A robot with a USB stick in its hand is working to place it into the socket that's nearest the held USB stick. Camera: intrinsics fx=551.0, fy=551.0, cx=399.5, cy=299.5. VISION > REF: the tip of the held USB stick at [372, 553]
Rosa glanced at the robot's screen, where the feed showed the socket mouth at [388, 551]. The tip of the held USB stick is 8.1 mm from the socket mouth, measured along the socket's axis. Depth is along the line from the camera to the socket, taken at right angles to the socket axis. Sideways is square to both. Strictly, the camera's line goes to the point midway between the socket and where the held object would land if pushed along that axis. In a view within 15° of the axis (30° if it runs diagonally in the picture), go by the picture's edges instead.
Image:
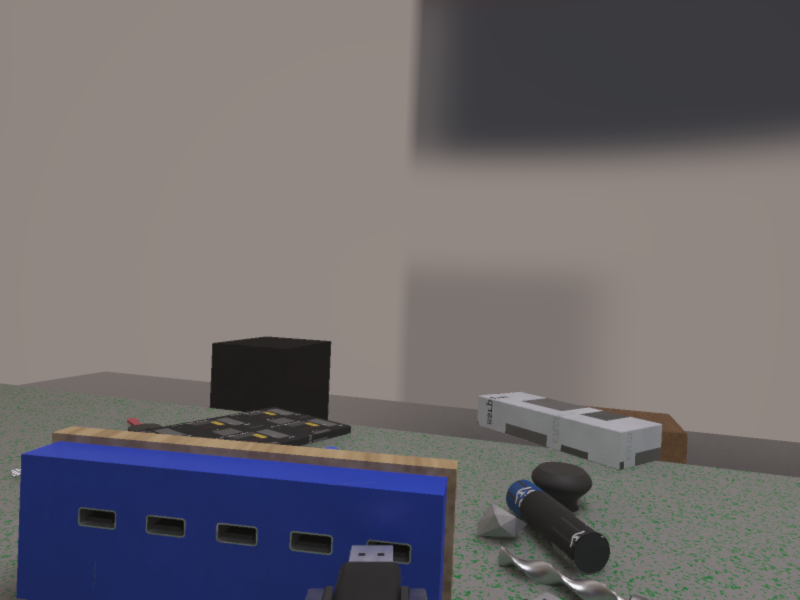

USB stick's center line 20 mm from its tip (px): [368, 589]
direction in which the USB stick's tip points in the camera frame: [0.00, 0.00, 1.00]
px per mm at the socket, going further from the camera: 3.2
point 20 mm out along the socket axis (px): [375, 586]
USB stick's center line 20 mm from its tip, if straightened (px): [356, 589]
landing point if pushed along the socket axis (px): [377, 540]
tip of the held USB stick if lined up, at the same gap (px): [383, 564]

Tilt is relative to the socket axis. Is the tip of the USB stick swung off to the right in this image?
No.

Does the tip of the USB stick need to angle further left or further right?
Further right

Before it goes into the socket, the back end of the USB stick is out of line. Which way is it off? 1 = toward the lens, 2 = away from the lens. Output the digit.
1

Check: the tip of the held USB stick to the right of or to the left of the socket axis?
left

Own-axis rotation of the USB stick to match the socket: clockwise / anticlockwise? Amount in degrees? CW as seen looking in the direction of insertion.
clockwise, 3°

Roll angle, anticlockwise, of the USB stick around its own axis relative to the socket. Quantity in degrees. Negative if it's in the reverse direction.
3

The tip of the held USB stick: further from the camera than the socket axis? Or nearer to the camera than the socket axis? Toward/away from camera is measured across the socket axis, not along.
nearer

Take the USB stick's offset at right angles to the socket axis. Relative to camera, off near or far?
Near
